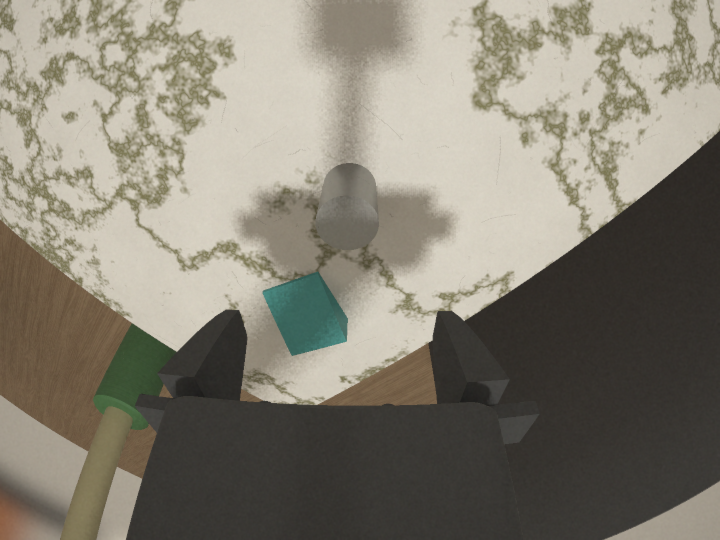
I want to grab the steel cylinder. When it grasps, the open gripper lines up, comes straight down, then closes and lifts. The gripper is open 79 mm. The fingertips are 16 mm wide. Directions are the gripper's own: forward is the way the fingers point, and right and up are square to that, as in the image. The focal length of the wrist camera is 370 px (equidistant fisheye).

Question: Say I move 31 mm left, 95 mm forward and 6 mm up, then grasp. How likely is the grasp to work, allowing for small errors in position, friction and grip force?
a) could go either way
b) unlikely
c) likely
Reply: b

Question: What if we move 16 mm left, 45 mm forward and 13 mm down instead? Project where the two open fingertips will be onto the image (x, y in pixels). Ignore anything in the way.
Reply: [240, 279] and [388, 279]

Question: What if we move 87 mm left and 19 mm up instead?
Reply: [72, 286] and [215, 289]
